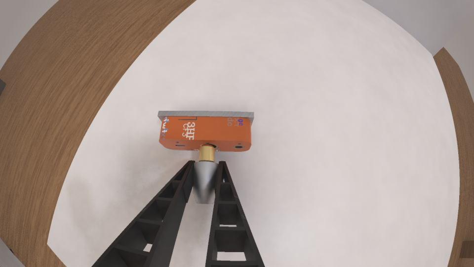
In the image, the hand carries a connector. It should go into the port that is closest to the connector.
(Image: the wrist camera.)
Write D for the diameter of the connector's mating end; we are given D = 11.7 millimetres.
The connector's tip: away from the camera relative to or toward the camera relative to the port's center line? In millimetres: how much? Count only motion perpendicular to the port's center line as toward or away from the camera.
Can't tell exactly from this view: somewhere between 16.0 mm toward and 3.0 mm toward. I'd look again from closer, or from another side.
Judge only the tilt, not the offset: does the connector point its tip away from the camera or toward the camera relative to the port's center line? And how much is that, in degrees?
0°
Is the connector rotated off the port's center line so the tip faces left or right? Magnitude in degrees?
0°
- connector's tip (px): [207, 146]
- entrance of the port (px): [209, 146]
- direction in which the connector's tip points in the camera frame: [0.01, -0.95, 0.33]
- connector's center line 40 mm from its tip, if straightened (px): [205, 199]
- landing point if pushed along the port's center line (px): [207, 143]
